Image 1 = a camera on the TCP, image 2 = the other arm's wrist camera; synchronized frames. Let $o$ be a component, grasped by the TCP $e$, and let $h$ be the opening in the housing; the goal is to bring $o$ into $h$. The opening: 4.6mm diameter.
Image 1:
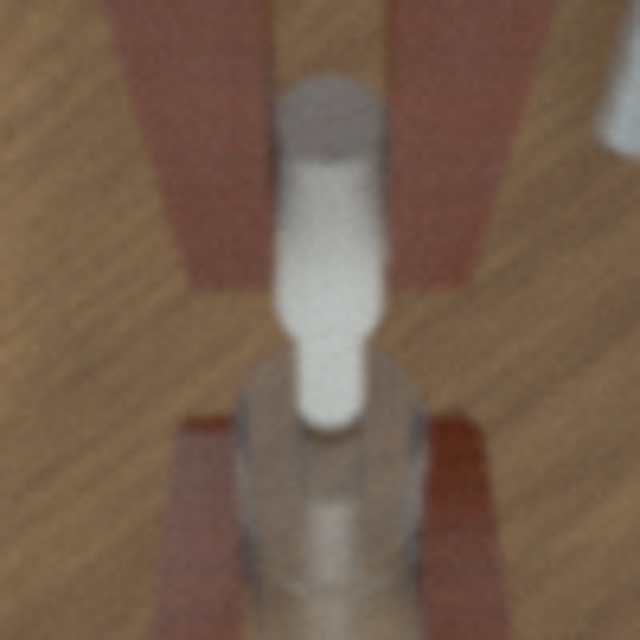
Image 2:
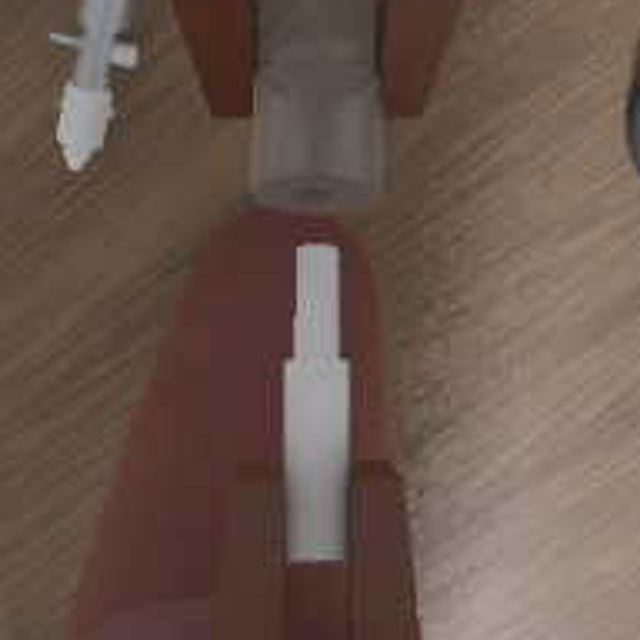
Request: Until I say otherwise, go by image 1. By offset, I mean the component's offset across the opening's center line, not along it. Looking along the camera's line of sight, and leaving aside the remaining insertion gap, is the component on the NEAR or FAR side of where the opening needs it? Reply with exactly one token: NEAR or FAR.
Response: NEAR
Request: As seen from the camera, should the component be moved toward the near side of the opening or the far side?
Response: far
